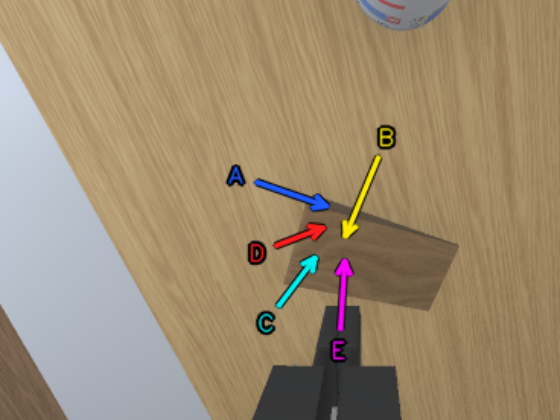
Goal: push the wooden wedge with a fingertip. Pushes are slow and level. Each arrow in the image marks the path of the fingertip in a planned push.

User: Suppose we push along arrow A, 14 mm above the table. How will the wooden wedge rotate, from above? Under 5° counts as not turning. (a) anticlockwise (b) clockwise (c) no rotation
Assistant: b
